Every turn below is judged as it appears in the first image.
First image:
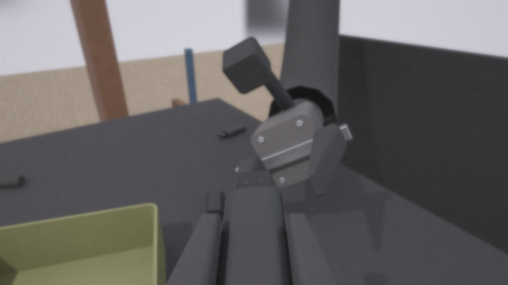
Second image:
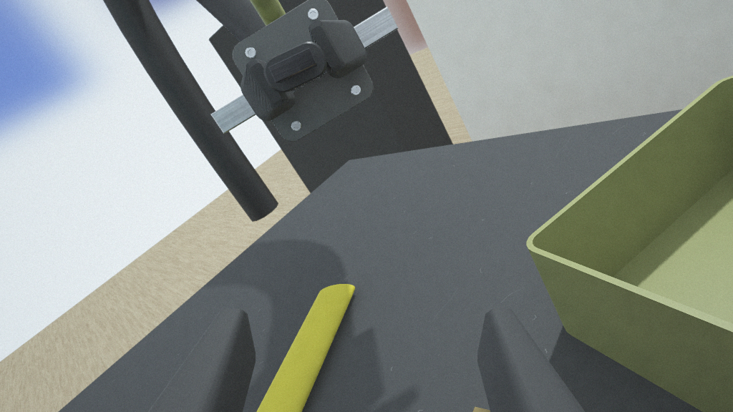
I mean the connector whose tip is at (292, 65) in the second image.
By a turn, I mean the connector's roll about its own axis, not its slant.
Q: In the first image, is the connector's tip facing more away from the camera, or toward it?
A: away
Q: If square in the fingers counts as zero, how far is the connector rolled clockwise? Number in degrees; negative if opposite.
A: -6
